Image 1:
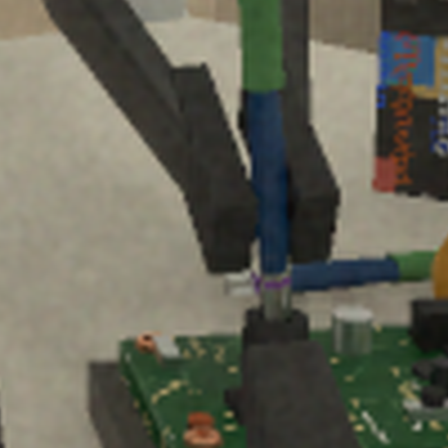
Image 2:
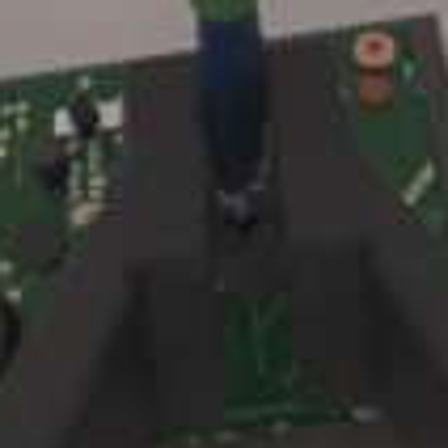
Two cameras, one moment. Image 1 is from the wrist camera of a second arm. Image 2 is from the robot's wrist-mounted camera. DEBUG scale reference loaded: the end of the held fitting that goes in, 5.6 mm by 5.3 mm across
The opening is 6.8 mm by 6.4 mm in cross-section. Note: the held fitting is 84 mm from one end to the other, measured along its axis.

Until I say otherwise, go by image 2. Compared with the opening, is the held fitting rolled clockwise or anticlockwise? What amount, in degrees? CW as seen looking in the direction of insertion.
Clockwise, 25 degrees
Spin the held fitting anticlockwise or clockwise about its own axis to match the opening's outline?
Anticlockwise
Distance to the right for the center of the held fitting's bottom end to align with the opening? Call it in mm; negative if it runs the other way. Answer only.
-0.4
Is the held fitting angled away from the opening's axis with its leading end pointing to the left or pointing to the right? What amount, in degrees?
Left, 5 degrees
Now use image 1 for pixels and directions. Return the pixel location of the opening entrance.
[276, 316]
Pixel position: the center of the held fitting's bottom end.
[277, 317]
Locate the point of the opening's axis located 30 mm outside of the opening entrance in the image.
[281, 160]
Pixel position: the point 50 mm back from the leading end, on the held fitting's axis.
[261, 53]
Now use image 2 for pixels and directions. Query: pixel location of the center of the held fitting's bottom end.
[244, 203]
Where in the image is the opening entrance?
[244, 213]
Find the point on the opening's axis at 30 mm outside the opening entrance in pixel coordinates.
[207, 79]
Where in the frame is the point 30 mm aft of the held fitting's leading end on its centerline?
[231, 66]
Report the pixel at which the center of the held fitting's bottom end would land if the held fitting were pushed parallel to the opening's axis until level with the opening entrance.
[244, 204]
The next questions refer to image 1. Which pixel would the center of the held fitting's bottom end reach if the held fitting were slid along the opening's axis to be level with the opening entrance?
[276, 319]
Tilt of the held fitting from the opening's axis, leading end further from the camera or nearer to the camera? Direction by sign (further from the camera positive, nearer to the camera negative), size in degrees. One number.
1
